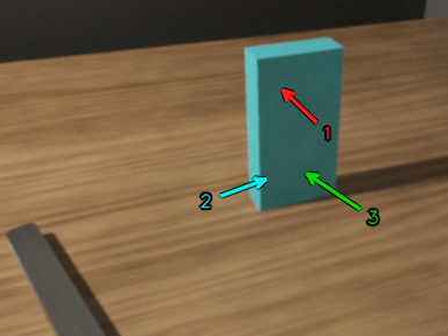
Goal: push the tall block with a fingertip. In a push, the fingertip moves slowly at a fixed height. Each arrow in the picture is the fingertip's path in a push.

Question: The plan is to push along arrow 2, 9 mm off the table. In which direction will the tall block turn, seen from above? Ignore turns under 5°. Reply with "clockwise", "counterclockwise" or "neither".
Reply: clockwise
